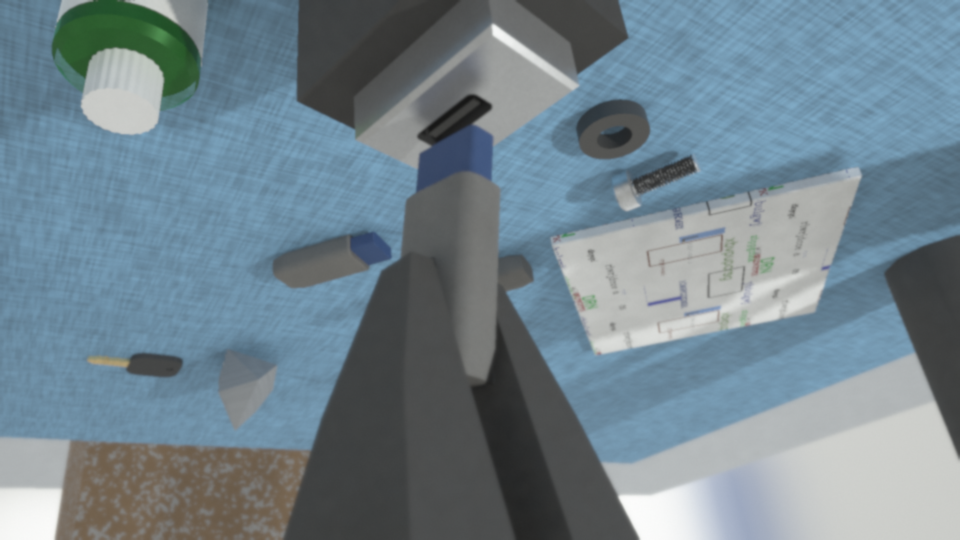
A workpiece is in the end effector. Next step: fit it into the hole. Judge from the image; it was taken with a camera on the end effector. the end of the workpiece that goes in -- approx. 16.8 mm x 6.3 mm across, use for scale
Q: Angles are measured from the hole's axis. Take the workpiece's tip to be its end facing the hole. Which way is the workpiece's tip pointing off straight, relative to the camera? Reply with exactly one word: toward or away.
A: toward
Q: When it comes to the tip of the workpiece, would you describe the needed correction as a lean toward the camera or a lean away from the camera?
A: Away
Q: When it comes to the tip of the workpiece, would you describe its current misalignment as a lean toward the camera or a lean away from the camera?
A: Toward
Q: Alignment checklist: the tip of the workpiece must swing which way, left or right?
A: left
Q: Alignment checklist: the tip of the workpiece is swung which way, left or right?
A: right
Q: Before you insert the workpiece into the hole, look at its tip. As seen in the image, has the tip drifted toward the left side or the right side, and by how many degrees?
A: The right side, 8.5 degrees
